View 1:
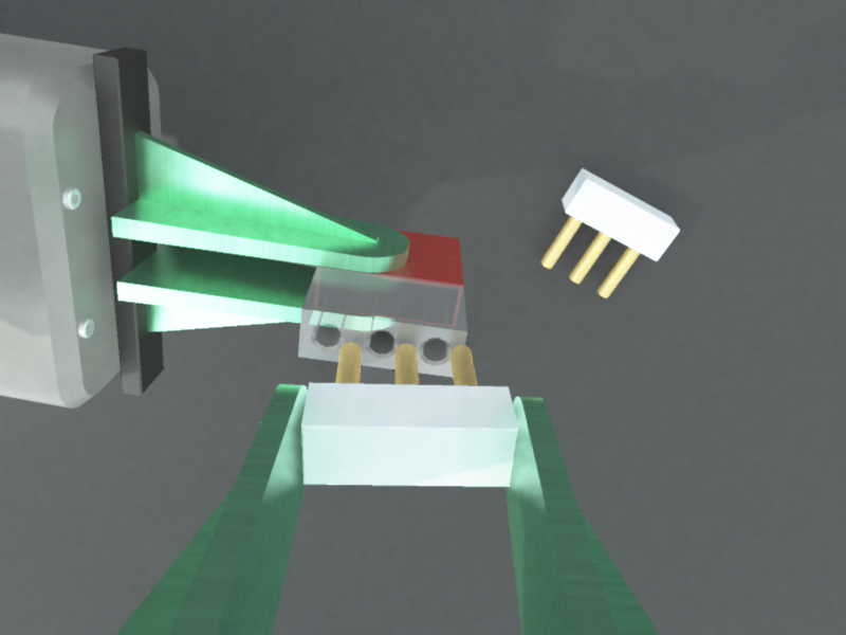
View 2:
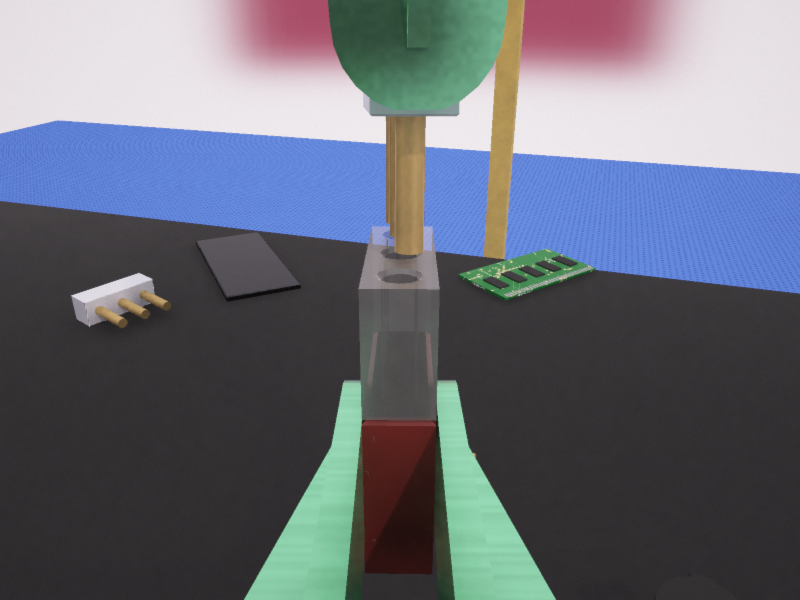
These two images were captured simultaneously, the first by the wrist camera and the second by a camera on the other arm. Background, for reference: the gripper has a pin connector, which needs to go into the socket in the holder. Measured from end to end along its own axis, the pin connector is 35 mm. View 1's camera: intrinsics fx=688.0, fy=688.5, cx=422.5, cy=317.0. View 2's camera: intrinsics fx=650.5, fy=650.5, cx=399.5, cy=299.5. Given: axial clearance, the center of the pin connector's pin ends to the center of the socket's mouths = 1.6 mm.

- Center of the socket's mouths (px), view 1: (381, 344)
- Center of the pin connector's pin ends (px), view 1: (405, 352)
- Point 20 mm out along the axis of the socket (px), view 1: (374, 396)
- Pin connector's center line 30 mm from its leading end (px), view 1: (409, 440)
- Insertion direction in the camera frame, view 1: [0.01, -0.47, 0.88]
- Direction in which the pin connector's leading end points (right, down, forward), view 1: [-0.04, -0.48, 0.88]
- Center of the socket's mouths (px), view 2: (400, 253)
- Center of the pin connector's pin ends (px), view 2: (403, 235)
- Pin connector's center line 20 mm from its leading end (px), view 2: (403, 121)
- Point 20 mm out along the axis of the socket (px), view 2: (401, 135)
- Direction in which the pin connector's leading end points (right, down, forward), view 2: [0.00, 0.95, 0.31]
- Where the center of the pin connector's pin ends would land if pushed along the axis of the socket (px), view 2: (403, 244)
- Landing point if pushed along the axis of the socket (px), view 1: (406, 348)

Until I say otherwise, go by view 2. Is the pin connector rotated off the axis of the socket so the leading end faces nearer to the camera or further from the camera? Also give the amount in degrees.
Nearer, 3°

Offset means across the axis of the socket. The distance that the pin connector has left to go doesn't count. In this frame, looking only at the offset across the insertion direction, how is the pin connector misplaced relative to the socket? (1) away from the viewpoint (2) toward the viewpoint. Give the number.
1

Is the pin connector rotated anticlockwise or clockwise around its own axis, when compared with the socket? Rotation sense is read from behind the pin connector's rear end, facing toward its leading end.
Anticlockwise
